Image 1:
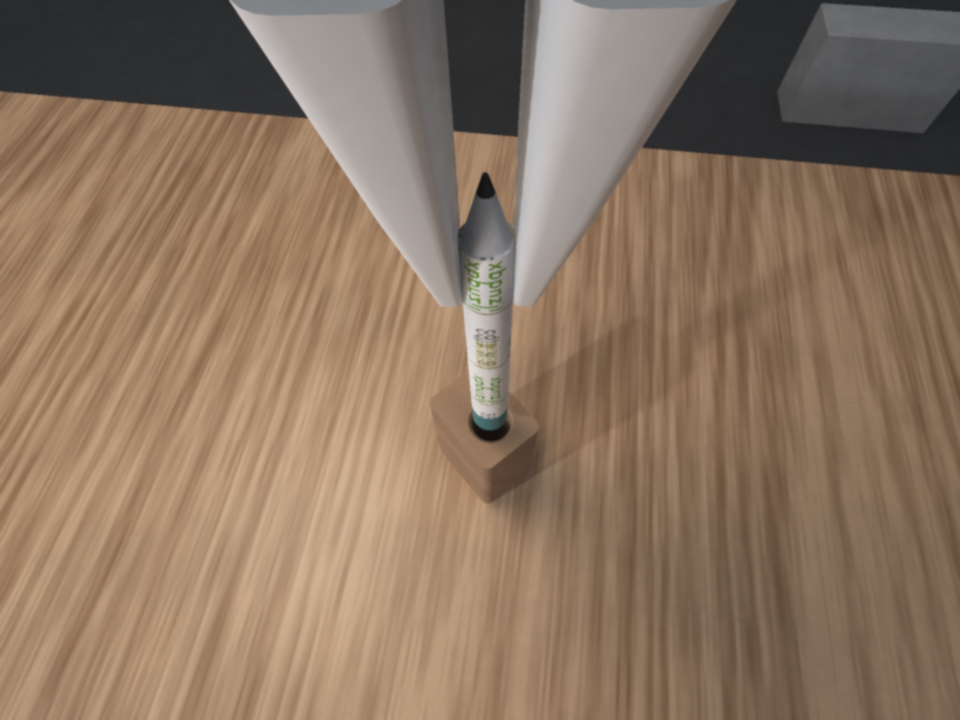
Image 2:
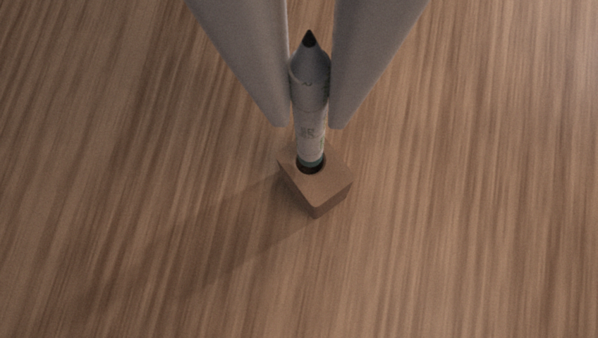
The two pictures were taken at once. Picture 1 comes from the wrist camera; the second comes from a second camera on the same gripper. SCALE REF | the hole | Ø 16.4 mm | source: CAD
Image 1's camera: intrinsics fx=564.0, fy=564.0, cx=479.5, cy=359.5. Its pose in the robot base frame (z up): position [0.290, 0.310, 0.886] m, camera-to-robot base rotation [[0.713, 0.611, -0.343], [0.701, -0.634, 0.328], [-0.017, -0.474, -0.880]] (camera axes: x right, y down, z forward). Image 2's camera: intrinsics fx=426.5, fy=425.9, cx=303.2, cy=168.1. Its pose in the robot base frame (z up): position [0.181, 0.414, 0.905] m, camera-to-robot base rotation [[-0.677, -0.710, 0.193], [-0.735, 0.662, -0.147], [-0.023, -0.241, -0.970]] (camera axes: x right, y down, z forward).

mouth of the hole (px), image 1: (491, 421)
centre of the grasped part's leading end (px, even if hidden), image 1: (490, 414)
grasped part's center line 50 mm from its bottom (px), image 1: (488, 353)
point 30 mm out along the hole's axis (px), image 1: (491, 390)
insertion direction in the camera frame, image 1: [0.02, 0.47, 0.88]
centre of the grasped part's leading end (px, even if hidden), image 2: (310, 155)
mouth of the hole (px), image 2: (309, 160)
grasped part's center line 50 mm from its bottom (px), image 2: (309, 125)
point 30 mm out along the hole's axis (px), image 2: (308, 144)
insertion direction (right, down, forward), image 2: [0.02, 0.24, 0.97]
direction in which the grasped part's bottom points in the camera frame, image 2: [0.02, 0.24, 0.97]
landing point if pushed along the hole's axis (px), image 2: (310, 159)
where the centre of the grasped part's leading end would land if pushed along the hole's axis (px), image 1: (490, 422)

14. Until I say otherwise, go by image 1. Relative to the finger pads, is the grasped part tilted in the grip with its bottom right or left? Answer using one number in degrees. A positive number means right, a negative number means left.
0

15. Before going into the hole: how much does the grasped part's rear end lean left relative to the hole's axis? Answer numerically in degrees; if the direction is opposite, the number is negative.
0

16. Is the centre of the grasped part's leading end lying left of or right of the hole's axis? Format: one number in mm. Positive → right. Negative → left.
-0.4

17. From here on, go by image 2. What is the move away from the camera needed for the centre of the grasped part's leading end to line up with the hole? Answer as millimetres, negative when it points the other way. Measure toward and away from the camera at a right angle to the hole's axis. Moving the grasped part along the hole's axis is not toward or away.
-0.5
